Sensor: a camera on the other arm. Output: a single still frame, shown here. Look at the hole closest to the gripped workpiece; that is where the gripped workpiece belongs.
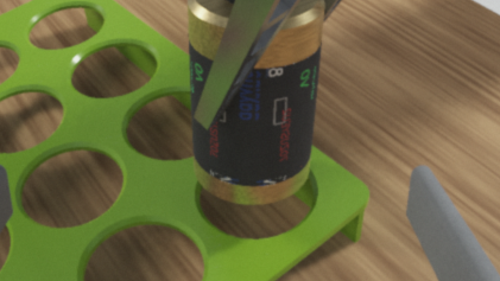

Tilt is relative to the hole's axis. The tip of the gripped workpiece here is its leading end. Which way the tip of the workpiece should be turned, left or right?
It should be turned to the right.

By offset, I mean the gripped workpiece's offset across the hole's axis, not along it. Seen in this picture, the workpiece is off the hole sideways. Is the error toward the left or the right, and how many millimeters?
Toward the left, 1 mm

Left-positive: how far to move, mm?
-1 mm

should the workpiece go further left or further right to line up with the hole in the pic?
further right

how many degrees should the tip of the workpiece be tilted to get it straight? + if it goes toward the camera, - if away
-7°

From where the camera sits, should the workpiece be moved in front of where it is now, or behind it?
in front

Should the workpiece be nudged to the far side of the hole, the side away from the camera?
No

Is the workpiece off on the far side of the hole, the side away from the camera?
Yes
